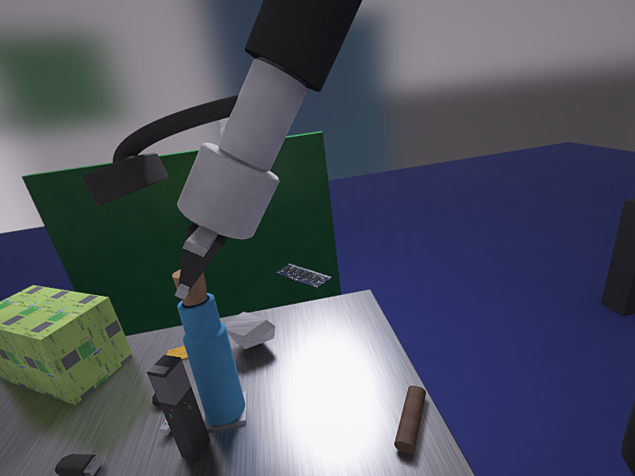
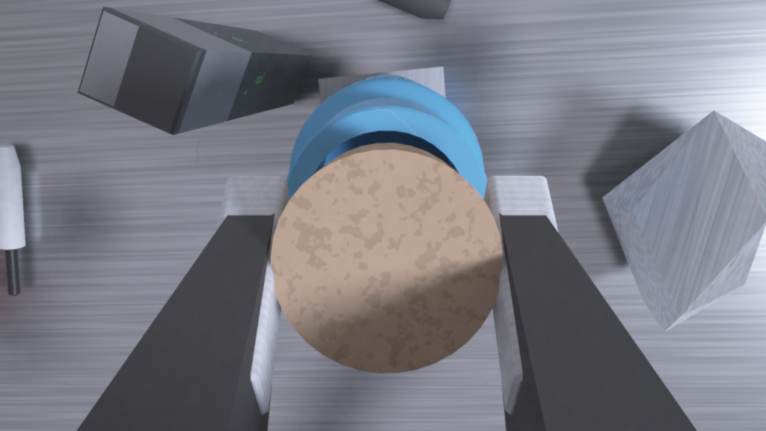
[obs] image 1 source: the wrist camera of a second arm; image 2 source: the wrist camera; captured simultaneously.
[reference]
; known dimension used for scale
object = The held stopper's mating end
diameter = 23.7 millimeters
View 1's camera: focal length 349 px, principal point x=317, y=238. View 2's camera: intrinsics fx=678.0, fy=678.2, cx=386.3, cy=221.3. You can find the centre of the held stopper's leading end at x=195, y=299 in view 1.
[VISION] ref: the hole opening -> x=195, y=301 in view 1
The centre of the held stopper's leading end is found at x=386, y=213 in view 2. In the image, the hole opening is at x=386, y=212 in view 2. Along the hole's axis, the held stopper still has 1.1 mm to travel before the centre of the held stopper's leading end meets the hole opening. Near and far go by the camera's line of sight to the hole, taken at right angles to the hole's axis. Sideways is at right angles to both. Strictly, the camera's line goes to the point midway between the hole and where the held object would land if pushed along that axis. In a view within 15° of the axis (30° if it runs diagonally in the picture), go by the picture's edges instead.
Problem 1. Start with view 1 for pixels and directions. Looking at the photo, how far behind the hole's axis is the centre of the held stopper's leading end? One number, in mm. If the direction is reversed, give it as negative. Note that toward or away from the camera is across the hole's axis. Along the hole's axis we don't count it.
0.0
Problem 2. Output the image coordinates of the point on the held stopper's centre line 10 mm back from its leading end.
x=192, y=289
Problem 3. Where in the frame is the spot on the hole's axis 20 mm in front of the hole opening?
x=190, y=280
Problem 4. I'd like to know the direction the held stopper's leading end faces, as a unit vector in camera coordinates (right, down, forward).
[0.15, 0.94, 0.30]
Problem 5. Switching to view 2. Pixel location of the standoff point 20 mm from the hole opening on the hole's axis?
x=386, y=247
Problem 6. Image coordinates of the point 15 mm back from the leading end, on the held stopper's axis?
x=386, y=238
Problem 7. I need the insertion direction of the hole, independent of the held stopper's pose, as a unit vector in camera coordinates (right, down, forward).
[0.00, -0.22, 0.98]
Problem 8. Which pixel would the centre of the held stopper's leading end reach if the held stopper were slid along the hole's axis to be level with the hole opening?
x=386, y=212
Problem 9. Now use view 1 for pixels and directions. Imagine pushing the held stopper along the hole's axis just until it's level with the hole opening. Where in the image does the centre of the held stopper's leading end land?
x=195, y=301
